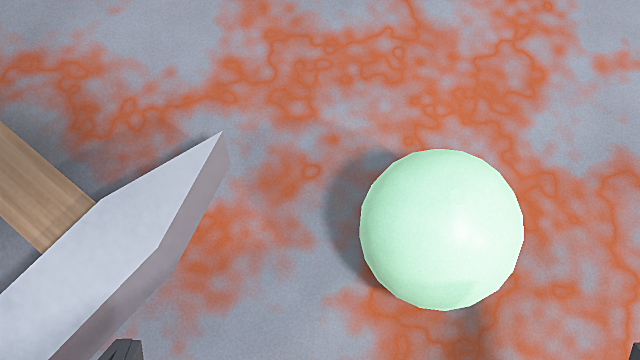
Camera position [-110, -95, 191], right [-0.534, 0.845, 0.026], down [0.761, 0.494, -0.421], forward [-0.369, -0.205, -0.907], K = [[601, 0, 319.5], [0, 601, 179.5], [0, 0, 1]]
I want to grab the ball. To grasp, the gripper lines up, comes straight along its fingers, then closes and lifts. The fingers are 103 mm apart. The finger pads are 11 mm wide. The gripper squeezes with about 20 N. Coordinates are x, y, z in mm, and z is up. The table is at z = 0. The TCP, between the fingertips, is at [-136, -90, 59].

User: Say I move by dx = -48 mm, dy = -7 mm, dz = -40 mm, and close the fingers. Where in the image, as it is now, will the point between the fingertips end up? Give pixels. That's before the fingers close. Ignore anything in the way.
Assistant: [428, 228]

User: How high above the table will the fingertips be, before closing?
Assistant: 19 mm

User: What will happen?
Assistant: It's held firmly, and lifts cleanly.

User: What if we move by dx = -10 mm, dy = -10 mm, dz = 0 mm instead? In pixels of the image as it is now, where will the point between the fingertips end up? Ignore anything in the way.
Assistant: [370, 294]

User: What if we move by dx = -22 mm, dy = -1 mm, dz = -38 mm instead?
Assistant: [406, 310]

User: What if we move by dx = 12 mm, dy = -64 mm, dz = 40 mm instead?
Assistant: [51, 173]
